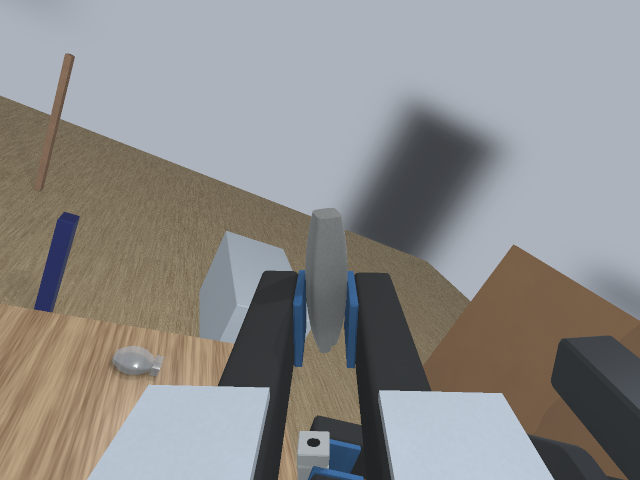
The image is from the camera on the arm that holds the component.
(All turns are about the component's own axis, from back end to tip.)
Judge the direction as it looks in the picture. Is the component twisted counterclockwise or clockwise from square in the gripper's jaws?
counterclockwise
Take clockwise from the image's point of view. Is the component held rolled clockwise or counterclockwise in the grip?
counterclockwise
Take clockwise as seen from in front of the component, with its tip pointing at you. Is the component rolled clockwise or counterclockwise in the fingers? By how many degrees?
clockwise, 21°
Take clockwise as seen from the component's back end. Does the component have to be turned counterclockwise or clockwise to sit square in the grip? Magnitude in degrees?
clockwise, 21°
